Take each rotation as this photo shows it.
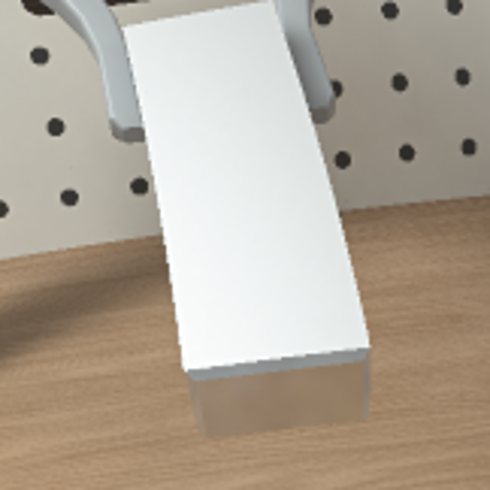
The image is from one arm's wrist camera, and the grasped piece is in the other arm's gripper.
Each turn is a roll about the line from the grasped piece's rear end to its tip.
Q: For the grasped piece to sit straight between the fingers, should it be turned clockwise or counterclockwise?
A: clockwise
